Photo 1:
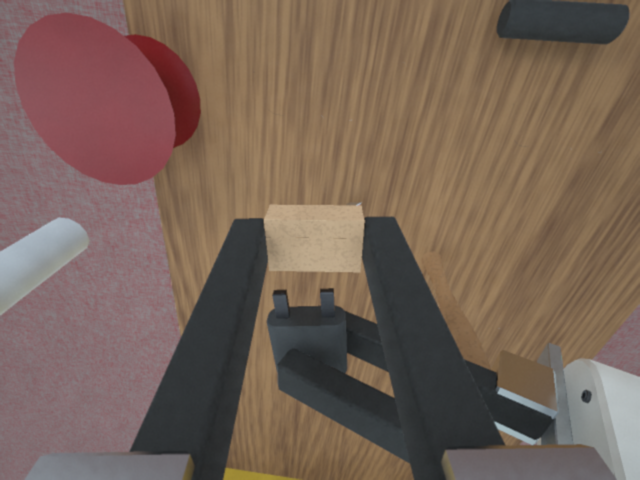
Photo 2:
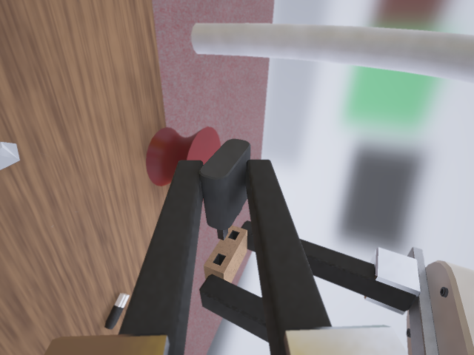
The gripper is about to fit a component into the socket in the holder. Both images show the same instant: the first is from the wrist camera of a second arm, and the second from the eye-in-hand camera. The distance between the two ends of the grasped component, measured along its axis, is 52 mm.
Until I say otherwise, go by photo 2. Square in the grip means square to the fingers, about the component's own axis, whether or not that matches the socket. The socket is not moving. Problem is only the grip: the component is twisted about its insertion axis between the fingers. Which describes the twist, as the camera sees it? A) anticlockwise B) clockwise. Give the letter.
B
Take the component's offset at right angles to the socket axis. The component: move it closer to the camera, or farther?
Closer
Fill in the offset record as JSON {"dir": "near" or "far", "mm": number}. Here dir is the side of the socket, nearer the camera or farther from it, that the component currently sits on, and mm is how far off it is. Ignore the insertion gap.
{"dir": "far", "mm": 5.1}
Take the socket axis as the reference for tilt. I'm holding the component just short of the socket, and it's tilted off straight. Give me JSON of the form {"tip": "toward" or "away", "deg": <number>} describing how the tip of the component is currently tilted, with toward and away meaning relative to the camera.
{"tip": "away", "deg": 4}
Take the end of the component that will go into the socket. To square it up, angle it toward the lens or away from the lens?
Toward the lens
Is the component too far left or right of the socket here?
right
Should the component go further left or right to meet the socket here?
left
